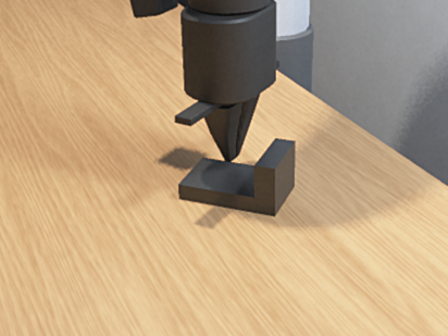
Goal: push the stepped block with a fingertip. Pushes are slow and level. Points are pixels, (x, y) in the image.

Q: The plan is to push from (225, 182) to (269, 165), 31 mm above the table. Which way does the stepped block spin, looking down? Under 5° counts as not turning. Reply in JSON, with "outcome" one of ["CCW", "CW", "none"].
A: {"outcome": "CCW"}
